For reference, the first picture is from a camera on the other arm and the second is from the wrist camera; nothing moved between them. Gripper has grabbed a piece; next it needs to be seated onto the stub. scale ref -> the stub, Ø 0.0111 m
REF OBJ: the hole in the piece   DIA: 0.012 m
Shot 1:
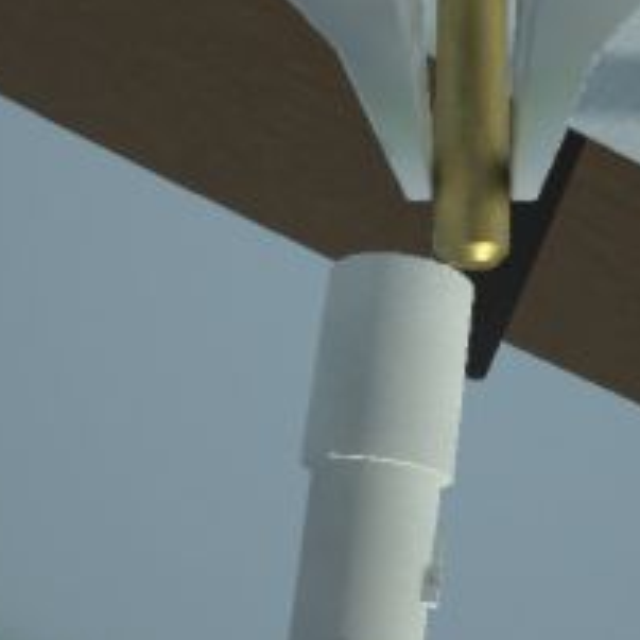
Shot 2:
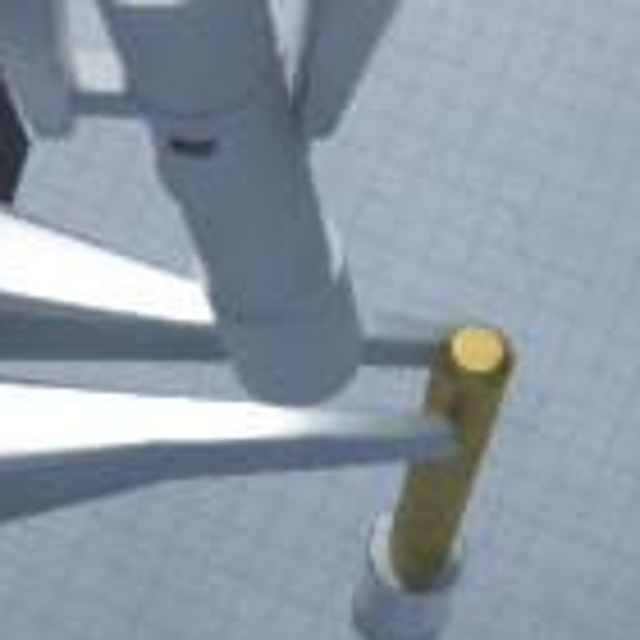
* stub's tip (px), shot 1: x=471, y=264
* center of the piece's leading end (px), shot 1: x=401, y=280
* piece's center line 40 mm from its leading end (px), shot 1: x=359, y=610
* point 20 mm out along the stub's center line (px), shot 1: x=471, y=403
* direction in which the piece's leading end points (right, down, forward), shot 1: [0.09, -0.90, 0.42]
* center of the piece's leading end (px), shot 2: x=297, y=349
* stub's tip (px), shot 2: x=476, y=348
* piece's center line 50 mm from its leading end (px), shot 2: x=228, y=135
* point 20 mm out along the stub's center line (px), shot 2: x=499, y=268
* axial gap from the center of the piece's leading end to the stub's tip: 7.0 mm
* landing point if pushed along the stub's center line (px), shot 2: x=294, y=375
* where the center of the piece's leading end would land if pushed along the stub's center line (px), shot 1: x=402, y=224

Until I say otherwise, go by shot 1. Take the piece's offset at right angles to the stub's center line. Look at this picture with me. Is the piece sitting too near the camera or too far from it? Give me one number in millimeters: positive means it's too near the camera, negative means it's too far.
+23.8 mm

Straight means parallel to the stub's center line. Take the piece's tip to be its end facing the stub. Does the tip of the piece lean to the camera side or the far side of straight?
It leans to the far side, by 10°.

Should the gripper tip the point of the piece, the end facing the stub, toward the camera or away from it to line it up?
Toward the camera
